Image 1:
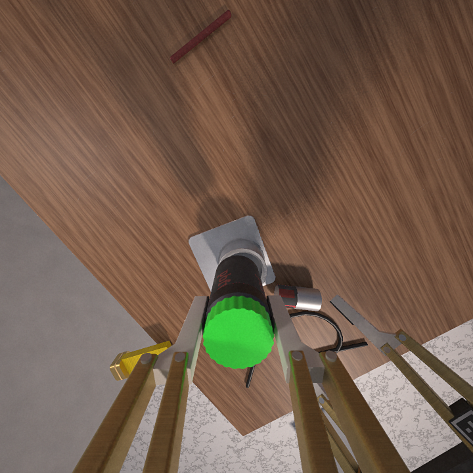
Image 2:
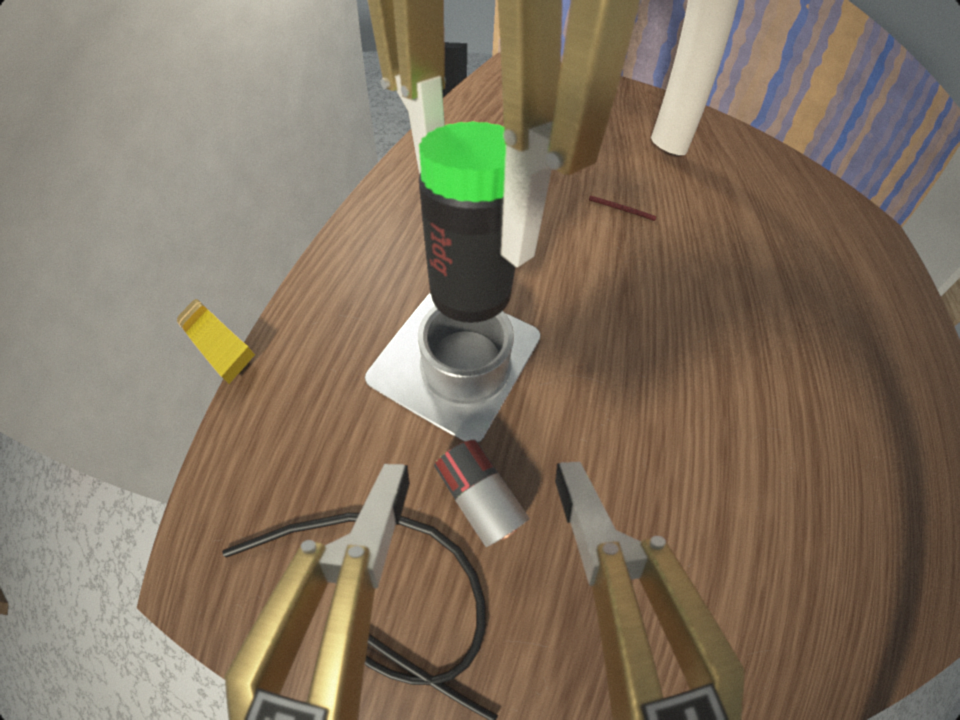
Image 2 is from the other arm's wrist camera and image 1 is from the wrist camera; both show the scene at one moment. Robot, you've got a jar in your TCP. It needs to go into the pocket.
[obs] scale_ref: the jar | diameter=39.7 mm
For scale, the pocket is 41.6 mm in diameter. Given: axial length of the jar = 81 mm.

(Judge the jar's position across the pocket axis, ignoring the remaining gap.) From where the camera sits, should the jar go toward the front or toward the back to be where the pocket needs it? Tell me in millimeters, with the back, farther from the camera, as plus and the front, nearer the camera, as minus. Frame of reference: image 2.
-8.9 mm
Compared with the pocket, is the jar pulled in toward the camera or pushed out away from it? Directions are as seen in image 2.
Pushed out
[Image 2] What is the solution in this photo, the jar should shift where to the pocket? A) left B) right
A
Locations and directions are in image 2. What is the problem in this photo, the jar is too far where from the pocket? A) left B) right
B
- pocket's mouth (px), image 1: (242, 272)
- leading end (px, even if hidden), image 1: (237, 275)
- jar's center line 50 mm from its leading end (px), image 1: (237, 306)
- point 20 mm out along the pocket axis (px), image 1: (243, 280)
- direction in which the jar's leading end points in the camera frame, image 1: [0.00, -0.24, 0.97]
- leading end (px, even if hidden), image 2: (470, 292)
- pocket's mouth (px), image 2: (465, 333)
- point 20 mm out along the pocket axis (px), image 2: (465, 310)
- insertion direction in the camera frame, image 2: [-0.03, 0.49, 0.87]
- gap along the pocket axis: 23.3 mm
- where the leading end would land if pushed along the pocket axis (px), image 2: (470, 319)
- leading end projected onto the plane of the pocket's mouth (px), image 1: (237, 265)
